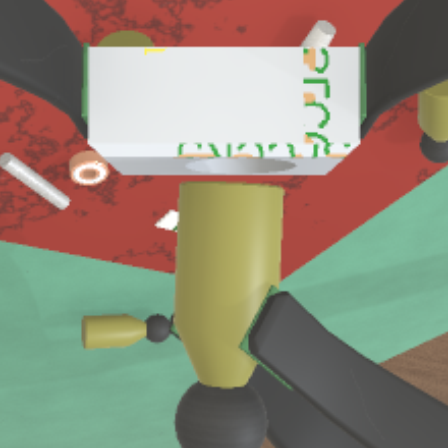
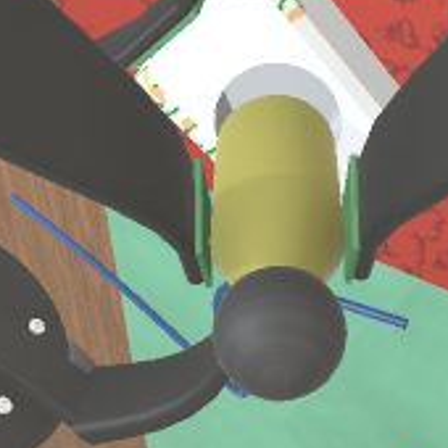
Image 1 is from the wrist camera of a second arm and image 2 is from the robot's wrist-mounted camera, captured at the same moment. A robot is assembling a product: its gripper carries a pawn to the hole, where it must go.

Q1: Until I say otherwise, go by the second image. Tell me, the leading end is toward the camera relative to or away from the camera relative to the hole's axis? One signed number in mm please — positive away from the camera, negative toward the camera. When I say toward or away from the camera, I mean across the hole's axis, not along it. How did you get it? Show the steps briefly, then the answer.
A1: The second image: leading end at (275, 150), hole at (277, 125)
The first image: leading end at (231, 185), hole at (240, 166)
Let g be the gap along the axis, d the offset away from the second image's camera, and s the offset to the right in the second image
s ≈ 0.2 mm
In the second image it looks 4.6 mm out along the axis: 0.49 g + 0.87 d = 4.6
In the first image it looks 4.2 mm out along the axis: 0.99 g - 0.11 d + 0.1 s = 4.2
Solving: g = 4.5 mm, d = 2.7 mm
Final answer: 2.7
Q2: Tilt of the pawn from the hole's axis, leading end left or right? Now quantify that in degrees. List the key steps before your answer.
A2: Leading end at (275, 150)
50 mm back along its center line: (279, 320)
If it were straight, that would be at (256, 320)
The difference has a component of 22.3 px right
At about 6.34 px/mm, that's 22.3 / 6.34 = 3.5 mm
Its rear end leans asin(3.5 / 50) = 4° that way, so its leading end points left
Final answer: Left, 4°
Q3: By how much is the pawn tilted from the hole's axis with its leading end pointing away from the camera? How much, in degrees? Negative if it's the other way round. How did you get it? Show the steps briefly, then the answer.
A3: If it were straight, the pawn would be seen about 31° from end-on
It's seen about 31° from end-on
Its rear end leans 31 - 31 = 0°
Final answer: 0
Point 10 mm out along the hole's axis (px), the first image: (240, 210)
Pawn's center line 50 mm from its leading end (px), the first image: (221, 407)
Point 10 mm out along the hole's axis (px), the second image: (274, 152)
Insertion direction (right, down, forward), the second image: [0.07, -0.75, 0.66]
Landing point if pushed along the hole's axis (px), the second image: (276, 137)
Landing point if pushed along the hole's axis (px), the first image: (231, 165)
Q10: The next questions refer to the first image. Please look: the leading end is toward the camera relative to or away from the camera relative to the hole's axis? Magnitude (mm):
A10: Toward, 1.9 mm
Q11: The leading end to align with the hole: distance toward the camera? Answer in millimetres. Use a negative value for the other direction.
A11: -1.9
